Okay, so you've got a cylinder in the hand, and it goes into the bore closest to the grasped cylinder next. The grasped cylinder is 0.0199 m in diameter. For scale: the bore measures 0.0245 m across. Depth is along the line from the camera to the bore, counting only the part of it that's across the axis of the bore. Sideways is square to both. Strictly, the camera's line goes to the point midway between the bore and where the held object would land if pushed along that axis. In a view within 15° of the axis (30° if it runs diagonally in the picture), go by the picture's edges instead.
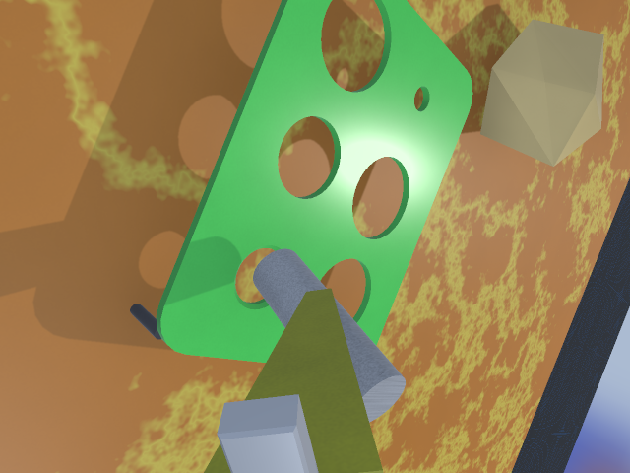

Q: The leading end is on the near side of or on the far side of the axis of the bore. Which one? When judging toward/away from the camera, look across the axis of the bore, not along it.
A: Near side
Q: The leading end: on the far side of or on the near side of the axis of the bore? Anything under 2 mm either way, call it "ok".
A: Near side
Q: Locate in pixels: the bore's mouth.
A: (263, 277)
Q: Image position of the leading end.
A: (276, 270)
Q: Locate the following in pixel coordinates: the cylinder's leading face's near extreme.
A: (260, 261)
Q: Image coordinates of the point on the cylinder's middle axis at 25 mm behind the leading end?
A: (310, 313)
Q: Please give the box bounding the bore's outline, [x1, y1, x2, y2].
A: [237, 249, 286, 305]
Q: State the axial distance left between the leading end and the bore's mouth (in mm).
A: 13
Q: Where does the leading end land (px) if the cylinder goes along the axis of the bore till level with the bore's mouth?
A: (256, 259)
